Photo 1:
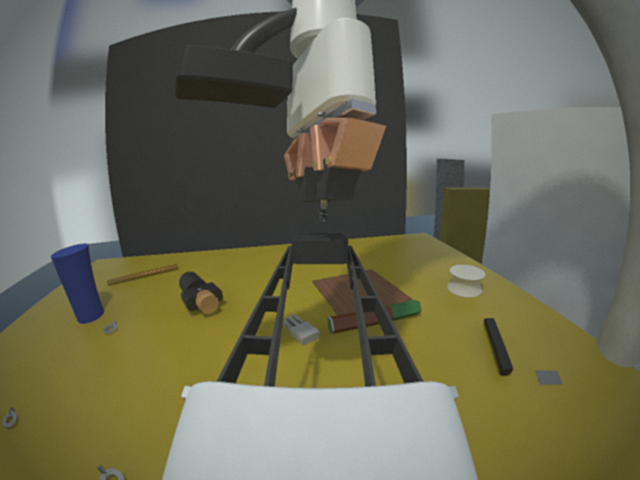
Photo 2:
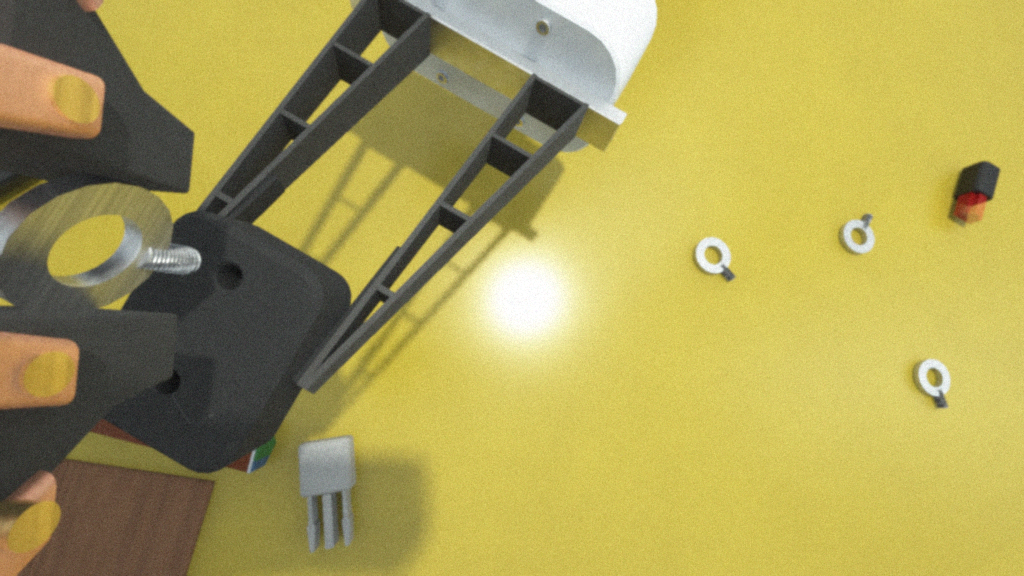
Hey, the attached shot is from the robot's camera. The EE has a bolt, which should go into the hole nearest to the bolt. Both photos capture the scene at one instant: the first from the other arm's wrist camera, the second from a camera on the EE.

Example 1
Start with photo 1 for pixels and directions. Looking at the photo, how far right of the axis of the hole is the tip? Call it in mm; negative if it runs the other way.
1.1
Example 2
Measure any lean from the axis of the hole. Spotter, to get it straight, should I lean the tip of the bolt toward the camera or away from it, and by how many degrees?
Toward the camera, 2°
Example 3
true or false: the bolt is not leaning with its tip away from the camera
false
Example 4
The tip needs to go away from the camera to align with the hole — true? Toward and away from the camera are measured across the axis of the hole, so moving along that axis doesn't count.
yes
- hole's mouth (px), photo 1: (321, 237)
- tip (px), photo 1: (323, 220)
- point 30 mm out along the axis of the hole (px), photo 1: (321, 189)
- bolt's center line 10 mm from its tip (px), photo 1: (323, 204)
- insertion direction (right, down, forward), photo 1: [0.00, 1.00, 0.10]
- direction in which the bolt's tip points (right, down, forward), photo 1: [0.00, 0.99, 0.13]
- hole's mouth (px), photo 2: (227, 276)
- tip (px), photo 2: (187, 260)
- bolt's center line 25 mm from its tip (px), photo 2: (21, 235)
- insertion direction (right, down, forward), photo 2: [0.00, 0.03, 1.00]
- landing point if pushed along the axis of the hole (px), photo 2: (228, 265)
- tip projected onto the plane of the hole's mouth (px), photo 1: (323, 237)
